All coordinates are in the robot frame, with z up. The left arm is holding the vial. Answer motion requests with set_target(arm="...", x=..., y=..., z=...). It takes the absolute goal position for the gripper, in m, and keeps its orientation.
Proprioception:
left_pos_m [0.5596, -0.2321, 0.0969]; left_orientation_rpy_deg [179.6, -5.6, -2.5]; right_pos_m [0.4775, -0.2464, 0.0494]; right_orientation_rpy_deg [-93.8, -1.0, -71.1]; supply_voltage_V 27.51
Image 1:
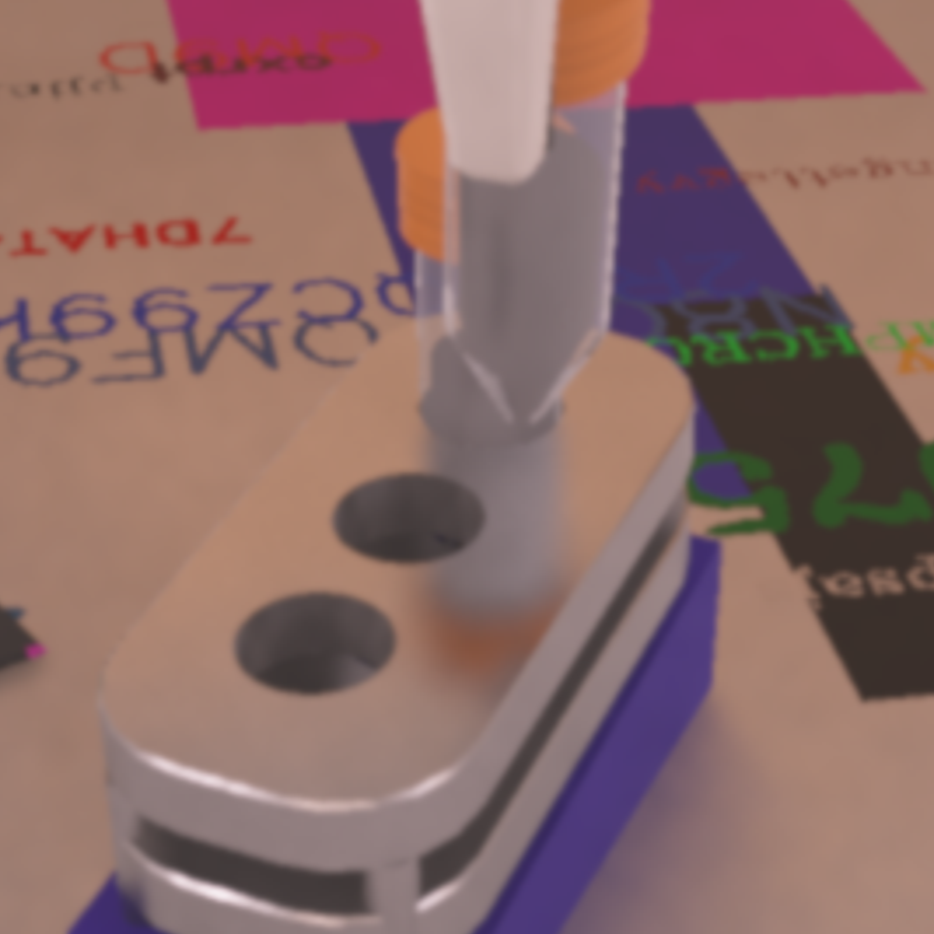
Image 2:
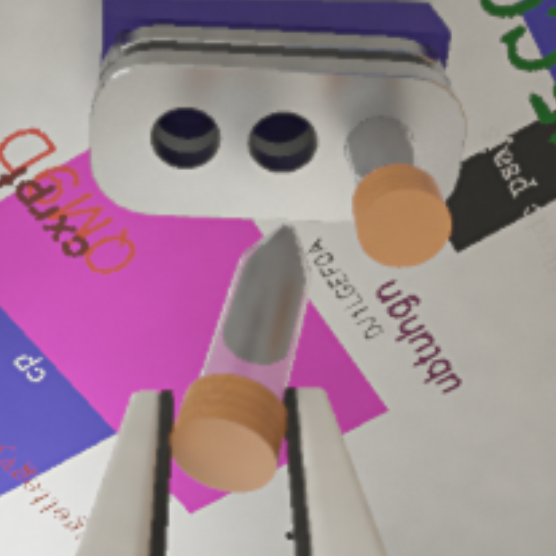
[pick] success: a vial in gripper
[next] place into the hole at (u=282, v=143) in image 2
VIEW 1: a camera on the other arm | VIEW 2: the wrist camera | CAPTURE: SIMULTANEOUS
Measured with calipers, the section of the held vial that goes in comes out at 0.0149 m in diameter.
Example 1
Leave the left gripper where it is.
set_target(arm="left", x=0.5596, y=-0.2321, z=0.0969)
